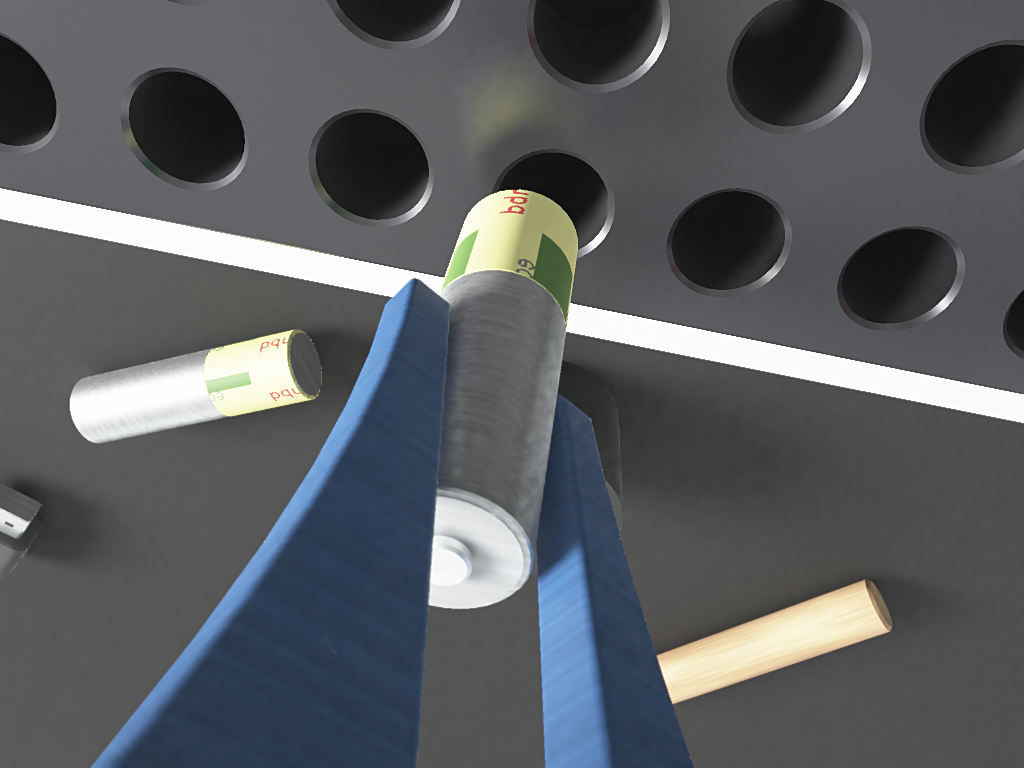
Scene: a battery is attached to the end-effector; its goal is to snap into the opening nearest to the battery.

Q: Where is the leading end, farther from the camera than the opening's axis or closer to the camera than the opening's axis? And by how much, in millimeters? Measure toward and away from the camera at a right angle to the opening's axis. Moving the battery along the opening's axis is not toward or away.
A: closer, 0.4 mm

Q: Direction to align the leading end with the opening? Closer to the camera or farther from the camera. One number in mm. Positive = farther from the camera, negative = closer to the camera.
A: 0.4

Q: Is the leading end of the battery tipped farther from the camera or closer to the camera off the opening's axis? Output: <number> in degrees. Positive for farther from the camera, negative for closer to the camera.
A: -1

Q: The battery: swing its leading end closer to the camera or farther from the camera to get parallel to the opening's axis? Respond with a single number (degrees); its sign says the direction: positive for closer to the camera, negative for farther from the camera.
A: -1

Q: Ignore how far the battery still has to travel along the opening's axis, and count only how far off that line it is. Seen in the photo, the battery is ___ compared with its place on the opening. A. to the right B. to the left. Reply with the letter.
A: B

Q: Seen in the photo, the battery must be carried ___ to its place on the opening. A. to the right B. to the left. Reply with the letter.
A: A

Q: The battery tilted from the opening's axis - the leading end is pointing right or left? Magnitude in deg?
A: right, 4°

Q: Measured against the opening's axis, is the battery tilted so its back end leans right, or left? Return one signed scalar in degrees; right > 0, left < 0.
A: -4

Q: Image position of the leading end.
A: (519, 242)

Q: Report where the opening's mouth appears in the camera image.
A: (552, 208)

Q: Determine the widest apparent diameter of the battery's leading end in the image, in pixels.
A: 117 px

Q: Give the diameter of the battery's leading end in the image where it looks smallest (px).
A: 102 px

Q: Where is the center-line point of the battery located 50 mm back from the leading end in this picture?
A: (442, 554)

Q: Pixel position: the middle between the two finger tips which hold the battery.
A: (492, 362)

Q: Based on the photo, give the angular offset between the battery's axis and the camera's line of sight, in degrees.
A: 30°

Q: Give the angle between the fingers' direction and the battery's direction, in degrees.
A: 10°

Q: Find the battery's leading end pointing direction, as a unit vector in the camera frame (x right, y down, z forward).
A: [0.13, -0.61, 0.78]

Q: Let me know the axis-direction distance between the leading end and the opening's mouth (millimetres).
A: 10.5 mm

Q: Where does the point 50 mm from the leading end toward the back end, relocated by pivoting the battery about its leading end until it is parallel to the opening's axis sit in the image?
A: (482, 552)

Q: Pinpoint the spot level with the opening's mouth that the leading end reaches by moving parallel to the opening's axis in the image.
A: (524, 203)

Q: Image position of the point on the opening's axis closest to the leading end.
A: (549, 247)
